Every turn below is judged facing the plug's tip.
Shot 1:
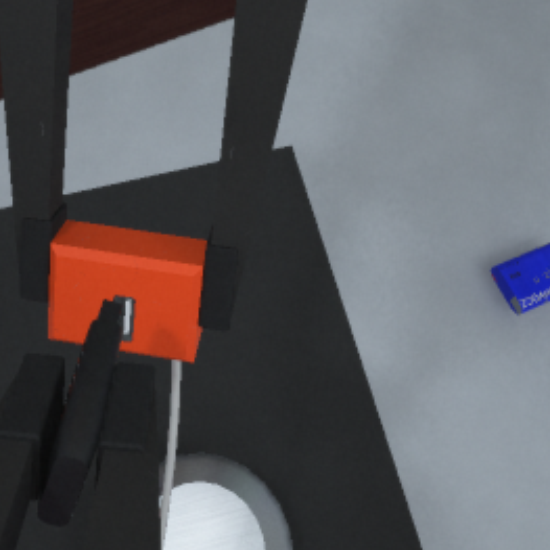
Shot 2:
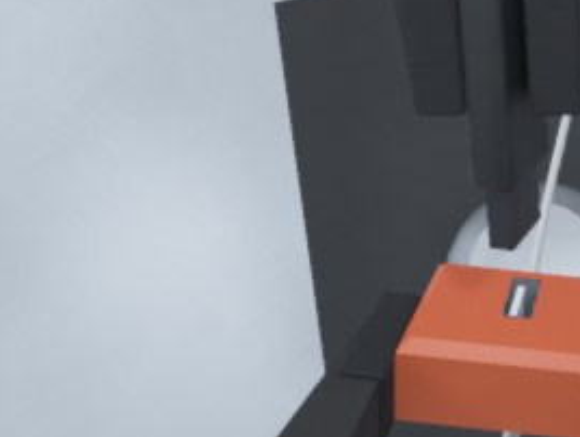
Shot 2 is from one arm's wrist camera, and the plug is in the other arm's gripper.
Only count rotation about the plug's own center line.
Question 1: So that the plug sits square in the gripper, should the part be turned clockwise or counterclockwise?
clockwise
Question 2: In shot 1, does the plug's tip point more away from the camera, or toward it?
away
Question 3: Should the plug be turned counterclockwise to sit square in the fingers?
no
